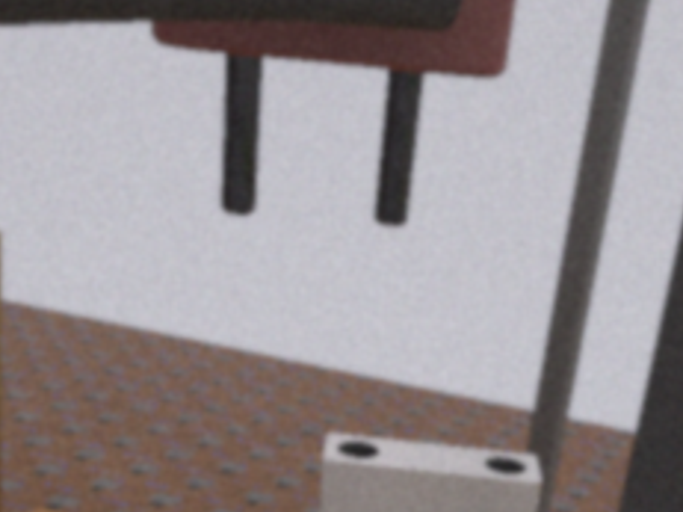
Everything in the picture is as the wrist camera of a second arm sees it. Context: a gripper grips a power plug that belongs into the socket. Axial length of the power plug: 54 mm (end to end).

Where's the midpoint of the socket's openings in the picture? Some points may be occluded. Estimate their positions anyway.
(432, 457)
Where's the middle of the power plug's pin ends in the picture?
(314, 218)
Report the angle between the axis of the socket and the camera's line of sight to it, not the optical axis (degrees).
66
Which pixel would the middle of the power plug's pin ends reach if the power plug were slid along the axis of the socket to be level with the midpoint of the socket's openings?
(300, 413)
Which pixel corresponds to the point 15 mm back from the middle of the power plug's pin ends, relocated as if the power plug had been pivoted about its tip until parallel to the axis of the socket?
(324, 88)
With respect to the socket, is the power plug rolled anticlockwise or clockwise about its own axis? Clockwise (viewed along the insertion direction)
anticlockwise
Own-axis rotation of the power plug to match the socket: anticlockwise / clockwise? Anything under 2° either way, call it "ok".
clockwise
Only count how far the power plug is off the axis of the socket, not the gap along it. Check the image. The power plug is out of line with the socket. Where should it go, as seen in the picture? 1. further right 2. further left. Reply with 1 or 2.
1
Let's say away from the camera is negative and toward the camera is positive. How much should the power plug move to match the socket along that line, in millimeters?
+10.2 mm
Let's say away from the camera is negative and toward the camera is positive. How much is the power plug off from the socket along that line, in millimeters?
-10.2 mm
